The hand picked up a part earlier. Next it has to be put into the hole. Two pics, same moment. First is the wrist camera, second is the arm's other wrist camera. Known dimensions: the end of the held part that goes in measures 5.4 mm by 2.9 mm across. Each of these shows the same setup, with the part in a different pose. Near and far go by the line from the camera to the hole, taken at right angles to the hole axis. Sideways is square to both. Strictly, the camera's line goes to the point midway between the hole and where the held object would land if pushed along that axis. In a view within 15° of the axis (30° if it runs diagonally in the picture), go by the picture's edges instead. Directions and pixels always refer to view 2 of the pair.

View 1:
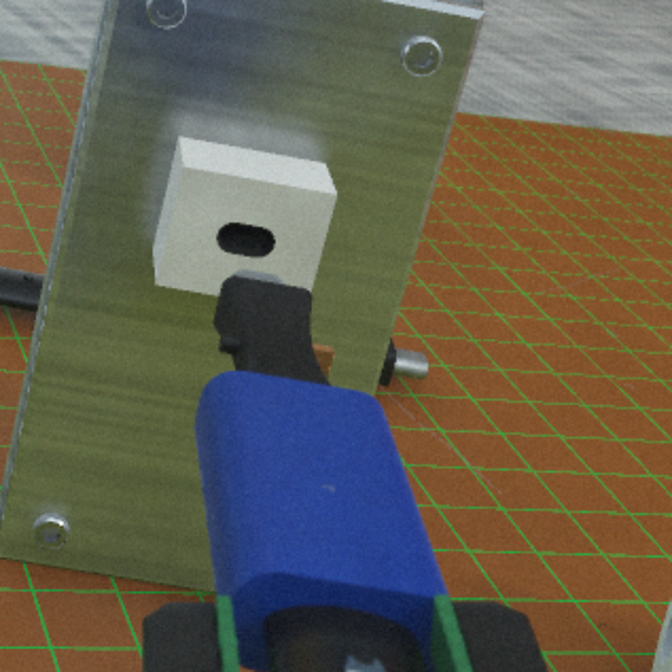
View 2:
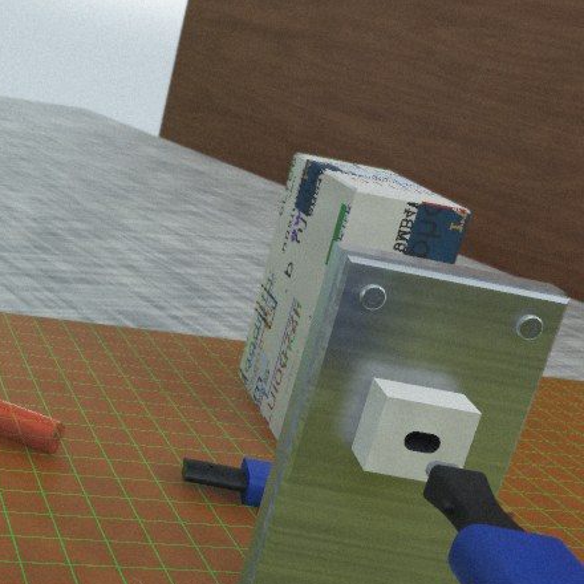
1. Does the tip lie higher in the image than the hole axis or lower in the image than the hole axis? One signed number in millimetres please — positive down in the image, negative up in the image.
0.0

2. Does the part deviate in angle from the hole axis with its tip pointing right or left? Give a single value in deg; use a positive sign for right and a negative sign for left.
0

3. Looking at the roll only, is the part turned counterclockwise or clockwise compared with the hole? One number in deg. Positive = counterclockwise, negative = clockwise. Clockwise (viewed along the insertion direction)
0

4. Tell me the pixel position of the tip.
(442, 470)

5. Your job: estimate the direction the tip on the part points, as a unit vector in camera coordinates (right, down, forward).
[-0.01, -0.35, 0.94]

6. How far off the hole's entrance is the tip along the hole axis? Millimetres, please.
10.4 mm

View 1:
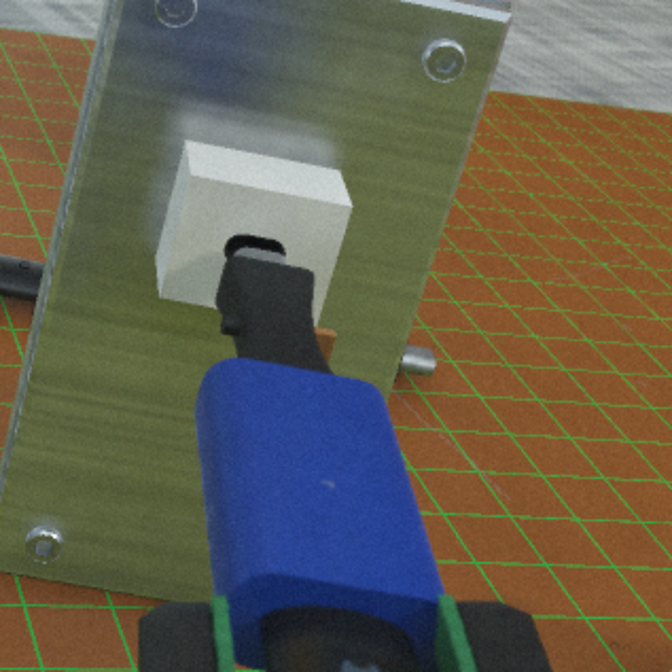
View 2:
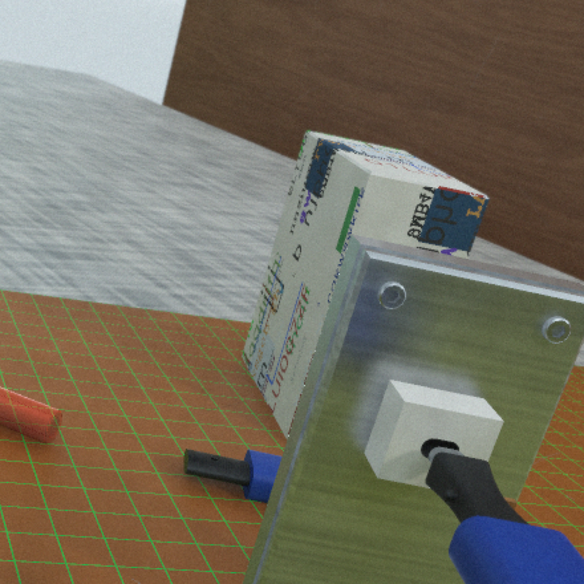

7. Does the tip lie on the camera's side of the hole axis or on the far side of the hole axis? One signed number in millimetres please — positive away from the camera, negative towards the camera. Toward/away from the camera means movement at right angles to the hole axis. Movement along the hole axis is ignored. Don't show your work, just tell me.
0.2

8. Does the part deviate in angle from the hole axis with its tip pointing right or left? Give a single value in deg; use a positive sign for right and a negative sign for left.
0

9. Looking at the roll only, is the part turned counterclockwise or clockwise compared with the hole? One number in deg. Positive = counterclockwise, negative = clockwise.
0

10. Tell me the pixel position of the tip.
(445, 456)

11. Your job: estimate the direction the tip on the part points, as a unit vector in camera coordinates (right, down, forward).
[0.00, -0.39, 0.92]

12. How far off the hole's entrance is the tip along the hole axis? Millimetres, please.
2.1 mm

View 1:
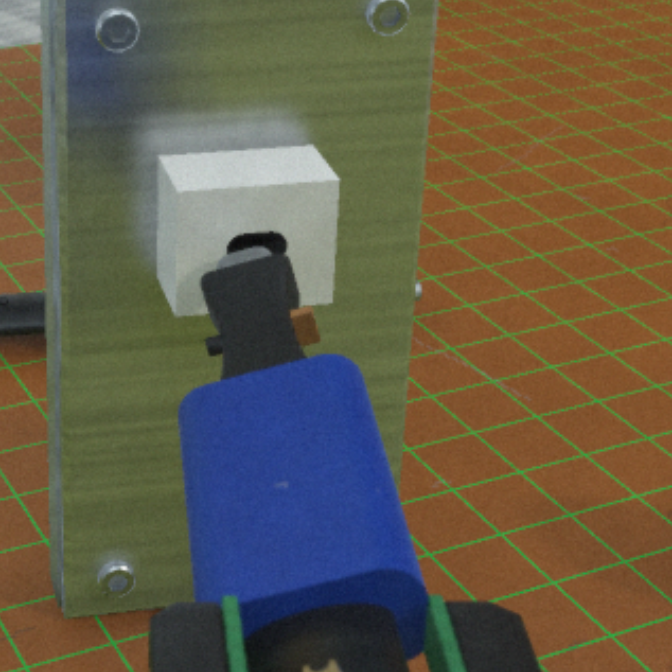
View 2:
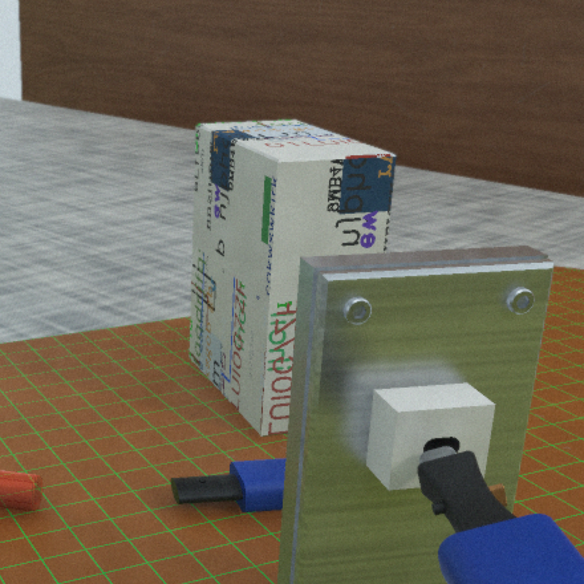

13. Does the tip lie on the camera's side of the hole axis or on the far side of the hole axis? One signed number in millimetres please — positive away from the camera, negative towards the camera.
-0.8

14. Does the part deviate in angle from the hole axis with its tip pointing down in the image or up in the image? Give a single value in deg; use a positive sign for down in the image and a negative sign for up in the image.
-7

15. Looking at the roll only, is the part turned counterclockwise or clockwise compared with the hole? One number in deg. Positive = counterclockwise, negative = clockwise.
17

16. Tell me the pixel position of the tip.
(436, 456)

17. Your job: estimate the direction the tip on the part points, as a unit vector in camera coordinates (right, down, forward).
[0.00, -0.39, 0.92]

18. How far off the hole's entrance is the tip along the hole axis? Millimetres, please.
1.8 mm

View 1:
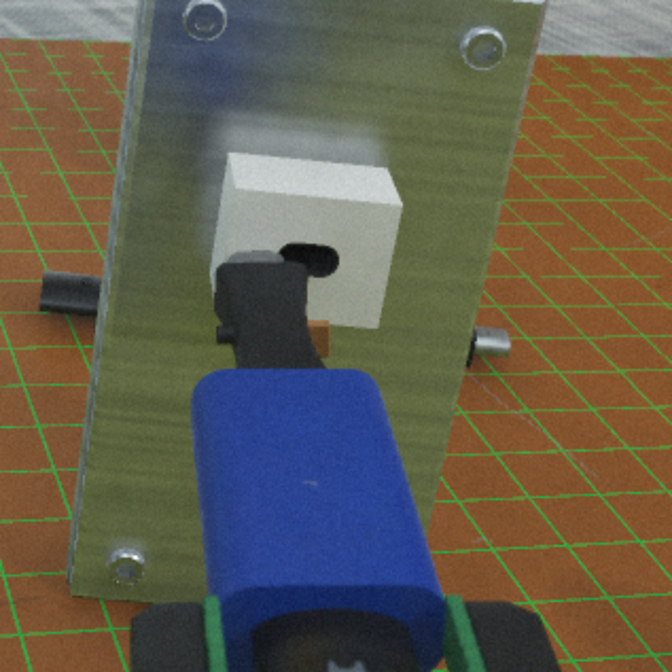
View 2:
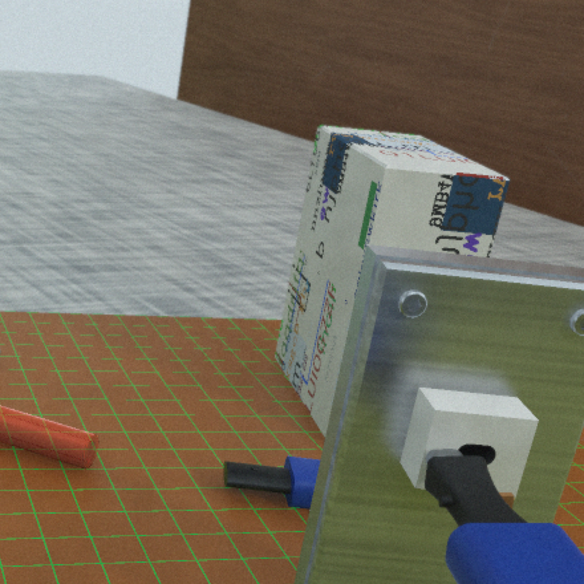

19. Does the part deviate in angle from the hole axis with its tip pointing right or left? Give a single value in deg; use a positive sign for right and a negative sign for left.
0

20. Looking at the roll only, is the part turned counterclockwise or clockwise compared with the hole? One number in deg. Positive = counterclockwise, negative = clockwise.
7

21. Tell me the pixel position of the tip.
(443, 457)

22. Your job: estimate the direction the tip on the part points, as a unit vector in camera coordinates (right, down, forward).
[0.00, -0.39, 0.92]

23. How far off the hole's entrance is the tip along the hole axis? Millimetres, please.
0.2 mm

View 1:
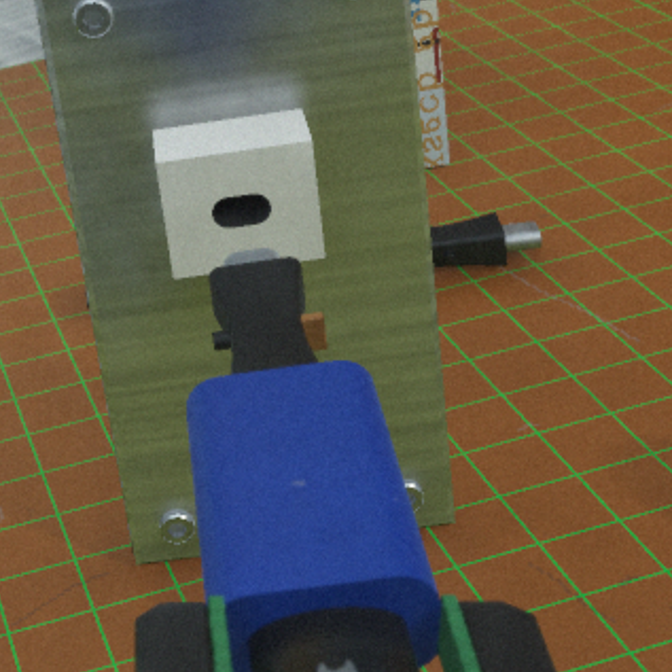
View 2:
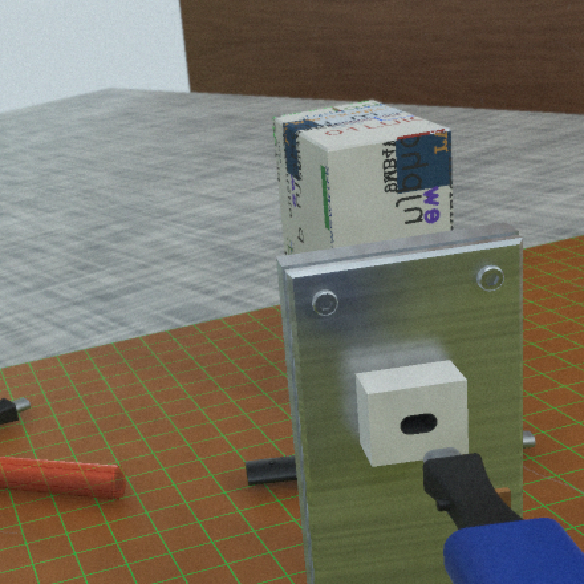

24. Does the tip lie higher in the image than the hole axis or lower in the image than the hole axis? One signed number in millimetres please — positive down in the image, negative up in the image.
-0.2

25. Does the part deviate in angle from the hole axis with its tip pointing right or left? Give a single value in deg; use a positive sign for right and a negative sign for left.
0

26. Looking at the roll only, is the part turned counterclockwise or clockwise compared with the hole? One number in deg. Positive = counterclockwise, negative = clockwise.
0

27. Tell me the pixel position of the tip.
(441, 456)

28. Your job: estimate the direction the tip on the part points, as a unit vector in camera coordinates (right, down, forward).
[0.00, -0.39, 0.92]

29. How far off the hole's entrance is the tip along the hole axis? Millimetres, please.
12.0 mm
